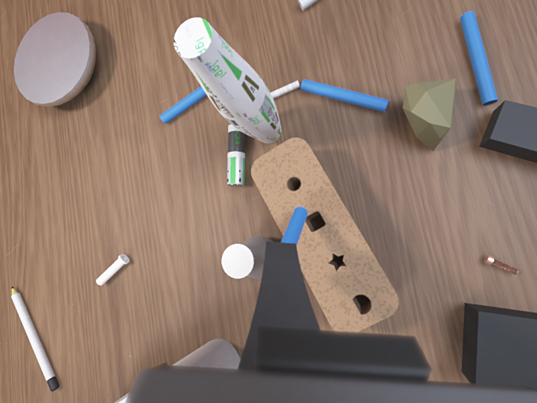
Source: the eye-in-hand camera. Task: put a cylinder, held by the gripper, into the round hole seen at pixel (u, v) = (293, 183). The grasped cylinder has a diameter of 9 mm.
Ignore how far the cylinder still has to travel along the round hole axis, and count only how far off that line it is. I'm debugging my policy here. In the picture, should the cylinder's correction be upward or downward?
Upward
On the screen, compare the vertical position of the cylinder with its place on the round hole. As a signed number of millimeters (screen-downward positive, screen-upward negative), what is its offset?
+21 mm
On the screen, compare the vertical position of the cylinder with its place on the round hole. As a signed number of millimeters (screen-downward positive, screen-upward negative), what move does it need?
-21 mm
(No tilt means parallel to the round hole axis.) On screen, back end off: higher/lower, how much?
Lower, 38.3°
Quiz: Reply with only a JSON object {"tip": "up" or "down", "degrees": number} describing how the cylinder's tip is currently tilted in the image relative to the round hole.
{"tip": "up", "degrees": 38.3}
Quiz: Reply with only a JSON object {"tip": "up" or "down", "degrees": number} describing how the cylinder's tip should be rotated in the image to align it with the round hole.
{"tip": "down", "degrees": 38.3}
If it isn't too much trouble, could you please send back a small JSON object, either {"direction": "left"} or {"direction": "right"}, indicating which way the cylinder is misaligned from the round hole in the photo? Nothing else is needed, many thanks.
{"direction": "right"}
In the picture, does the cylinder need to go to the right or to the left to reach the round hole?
It needs to go to the left.
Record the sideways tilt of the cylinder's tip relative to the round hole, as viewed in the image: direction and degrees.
Right, 5.4°
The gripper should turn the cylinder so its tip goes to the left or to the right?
So the tip goes to the left.
